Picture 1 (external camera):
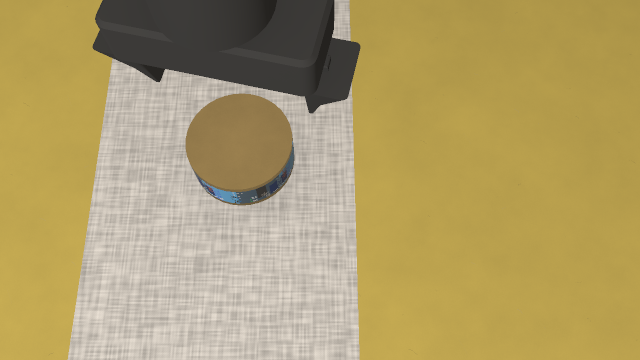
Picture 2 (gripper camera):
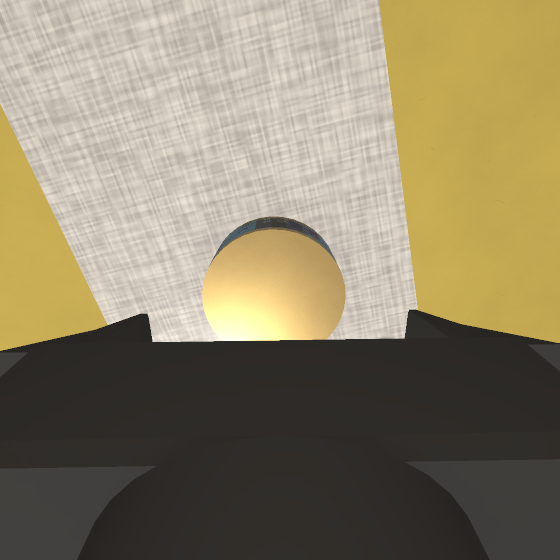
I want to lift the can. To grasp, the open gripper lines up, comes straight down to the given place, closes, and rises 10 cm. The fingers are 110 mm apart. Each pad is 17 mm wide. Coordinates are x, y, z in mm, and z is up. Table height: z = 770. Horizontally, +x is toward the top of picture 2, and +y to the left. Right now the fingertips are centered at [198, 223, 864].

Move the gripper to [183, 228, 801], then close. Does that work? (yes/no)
yes
